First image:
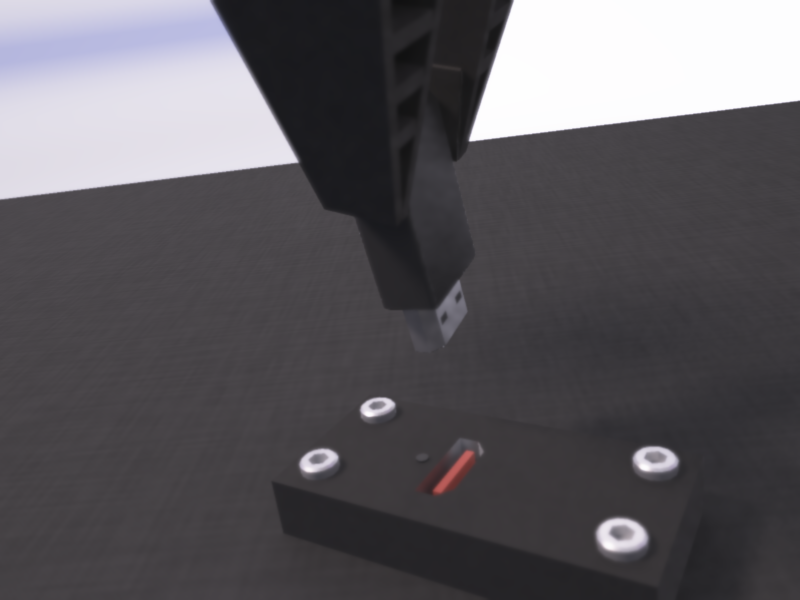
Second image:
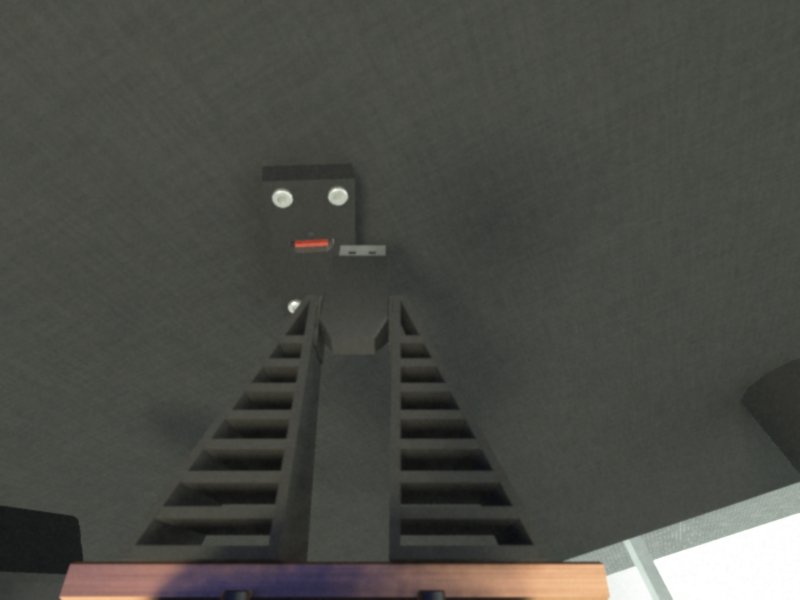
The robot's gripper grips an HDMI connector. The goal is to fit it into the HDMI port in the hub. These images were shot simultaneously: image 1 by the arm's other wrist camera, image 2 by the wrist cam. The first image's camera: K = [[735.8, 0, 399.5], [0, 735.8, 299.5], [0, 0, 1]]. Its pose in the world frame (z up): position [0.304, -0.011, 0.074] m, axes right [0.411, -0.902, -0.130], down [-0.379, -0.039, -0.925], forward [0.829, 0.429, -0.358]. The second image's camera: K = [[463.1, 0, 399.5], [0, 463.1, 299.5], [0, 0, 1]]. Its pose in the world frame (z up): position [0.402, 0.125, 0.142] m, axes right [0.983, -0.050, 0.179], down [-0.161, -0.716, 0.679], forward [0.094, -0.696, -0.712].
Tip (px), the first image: (445, 328)
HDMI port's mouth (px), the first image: (453, 466)
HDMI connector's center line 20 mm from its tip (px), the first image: (414, 221)
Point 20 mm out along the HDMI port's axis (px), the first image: (439, 347)
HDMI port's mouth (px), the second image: (311, 246)
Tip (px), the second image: (363, 250)
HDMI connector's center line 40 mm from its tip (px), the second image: (353, 341)
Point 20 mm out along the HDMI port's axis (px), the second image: (314, 284)
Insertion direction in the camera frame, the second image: [-0.18, -0.68, 0.71]
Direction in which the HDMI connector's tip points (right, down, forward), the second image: [0.00, -0.65, 0.76]
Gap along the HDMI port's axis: 15 mm
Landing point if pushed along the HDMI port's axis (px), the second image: (358, 224)
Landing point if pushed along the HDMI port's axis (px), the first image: (454, 406)
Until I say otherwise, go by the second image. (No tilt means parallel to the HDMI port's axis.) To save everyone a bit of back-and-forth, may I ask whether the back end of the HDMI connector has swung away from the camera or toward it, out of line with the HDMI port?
Toward
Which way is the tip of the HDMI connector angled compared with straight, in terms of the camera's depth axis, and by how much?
Away from the camera, 4°
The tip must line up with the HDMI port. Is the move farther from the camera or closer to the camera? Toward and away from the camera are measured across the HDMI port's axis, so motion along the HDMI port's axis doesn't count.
Farther
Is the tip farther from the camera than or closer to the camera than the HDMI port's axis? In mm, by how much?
Closer, 7 mm
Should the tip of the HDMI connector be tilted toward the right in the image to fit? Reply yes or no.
no
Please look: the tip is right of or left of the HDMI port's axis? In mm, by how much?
Right, 17 mm
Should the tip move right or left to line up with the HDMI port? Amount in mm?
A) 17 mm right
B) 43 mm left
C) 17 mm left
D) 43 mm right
C
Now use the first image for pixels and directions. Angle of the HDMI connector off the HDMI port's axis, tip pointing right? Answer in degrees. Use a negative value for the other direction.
8
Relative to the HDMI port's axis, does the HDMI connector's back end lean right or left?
Left
